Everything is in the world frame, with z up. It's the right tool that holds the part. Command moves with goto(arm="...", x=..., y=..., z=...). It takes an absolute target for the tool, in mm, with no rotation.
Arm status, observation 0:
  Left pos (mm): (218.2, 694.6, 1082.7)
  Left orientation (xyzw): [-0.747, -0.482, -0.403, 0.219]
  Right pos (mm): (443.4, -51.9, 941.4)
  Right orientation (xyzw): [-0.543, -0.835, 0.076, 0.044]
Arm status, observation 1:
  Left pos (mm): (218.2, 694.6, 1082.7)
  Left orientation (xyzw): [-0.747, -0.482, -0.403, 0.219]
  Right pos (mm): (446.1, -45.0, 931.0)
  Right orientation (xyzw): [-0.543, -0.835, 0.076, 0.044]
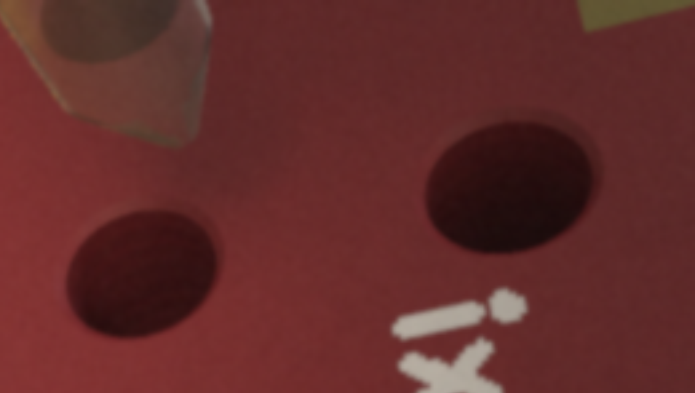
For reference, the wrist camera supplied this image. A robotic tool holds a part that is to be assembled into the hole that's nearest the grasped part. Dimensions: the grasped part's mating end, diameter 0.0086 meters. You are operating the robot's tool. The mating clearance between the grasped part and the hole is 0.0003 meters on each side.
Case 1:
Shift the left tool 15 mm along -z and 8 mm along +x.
goto(arm="left", x=226.2, y=694.6, z=1067.7)
